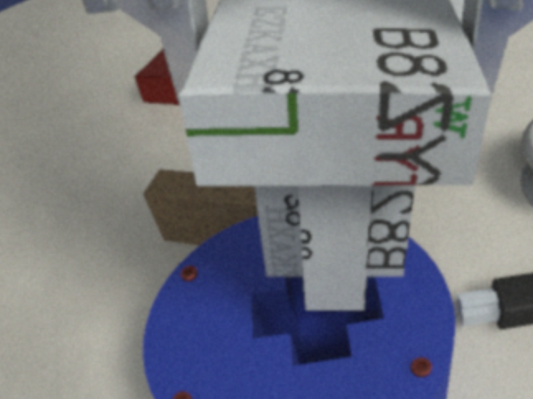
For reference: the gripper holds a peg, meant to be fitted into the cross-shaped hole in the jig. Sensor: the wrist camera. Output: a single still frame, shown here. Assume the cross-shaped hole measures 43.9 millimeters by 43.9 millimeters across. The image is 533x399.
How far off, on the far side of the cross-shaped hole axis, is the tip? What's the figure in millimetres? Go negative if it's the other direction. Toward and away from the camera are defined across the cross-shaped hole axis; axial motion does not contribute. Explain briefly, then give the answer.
Tip at (334, 255), cross-shaped hole at (315, 306)
Gap along the axis ≈ 19.8 mm
Pushed straight in, it lands at (340, 293)
Its miss has a component of 8.1 px to the far side
Scale that way ≈ 2.34 px/mm
Offset = 8.1 / 2.34 = 3.5 mm
Answer: 3.5
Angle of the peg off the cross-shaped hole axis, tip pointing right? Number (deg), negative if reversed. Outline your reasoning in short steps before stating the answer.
Tip at (334, 255)
50 mm back along its center line: (334, 126)
If it were straight, that would be at (314, 127)
The difference has a component of 20.0 px right
At about 3.92 px/mm, that's 20.0 / 3.92 = 5.1 mm
Its top leans asin(5.1 / 50) = 6° that way, so its tip points left
Answer: -6
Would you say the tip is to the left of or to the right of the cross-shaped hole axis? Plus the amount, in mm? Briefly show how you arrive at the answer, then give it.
Tip at (334, 255), cross-shaped hole at (315, 306)
Gap along the axis ≈ 19.8 mm
Pushed straight in, it lands at (340, 293)
Its miss has a component of 27.5 px right
Scale that way ≈ 2.94 px/mm
Offset = 27.5 / 2.94 = 9.4 mm
Answer: Right, 9.4 mm
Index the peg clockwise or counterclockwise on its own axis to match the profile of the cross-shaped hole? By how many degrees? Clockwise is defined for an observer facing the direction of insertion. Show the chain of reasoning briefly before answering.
Across its tip, its midline runs from (269, 255) to (400, 255)
Matched to the cross-shaped hole, that would run from (268, 261) to (399, 249)
So it's rolled about 7° clockwise
Answer: Counterclockwise, 7 degrees
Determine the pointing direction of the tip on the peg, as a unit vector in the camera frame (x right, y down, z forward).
[0.00, 0.72, 0.69]
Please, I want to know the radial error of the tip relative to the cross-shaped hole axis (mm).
10.0 mm
